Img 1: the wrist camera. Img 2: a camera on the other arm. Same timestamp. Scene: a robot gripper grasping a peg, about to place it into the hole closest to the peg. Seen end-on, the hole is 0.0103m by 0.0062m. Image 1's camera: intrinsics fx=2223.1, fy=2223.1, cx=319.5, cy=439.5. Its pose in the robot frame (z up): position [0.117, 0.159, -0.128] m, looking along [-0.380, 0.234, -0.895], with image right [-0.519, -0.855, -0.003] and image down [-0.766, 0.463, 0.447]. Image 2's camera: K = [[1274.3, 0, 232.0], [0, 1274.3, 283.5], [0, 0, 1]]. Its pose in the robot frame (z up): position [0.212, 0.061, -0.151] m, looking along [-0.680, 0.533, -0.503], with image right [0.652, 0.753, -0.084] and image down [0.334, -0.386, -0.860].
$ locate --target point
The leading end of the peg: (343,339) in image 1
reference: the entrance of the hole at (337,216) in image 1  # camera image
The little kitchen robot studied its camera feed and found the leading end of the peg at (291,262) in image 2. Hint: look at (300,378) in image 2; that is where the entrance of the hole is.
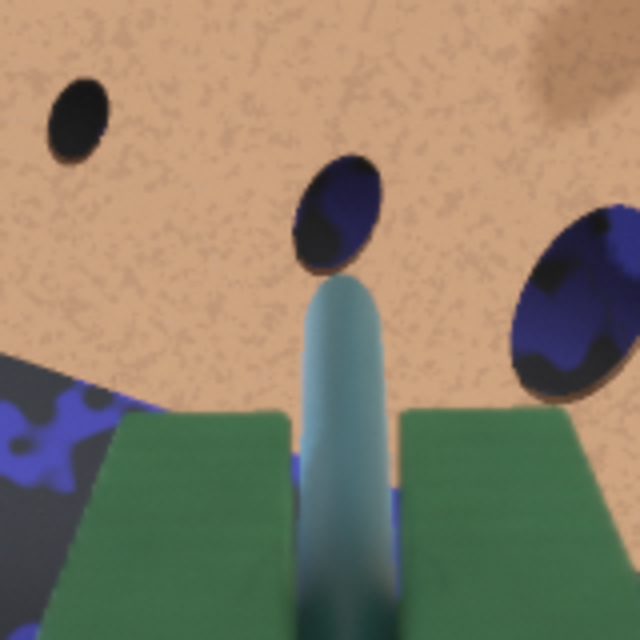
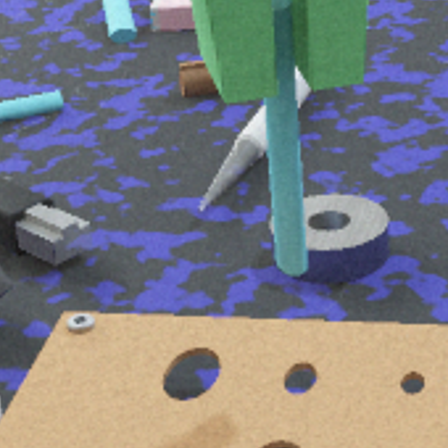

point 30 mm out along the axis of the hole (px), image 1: (339,384)
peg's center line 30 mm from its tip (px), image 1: (346,568)
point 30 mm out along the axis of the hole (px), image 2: (290,235)
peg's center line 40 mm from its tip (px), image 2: (276,43)
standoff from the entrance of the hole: 25.1 mm
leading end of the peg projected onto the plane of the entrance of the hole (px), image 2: (300,381)
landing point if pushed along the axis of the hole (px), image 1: (340,204)
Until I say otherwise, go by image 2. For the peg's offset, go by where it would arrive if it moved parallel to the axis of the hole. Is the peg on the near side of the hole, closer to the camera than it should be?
Yes
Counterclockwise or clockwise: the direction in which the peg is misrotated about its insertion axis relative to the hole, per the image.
counterclockwise
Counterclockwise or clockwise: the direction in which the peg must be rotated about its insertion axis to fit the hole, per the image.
clockwise
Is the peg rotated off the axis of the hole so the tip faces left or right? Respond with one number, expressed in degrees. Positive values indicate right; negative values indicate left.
0
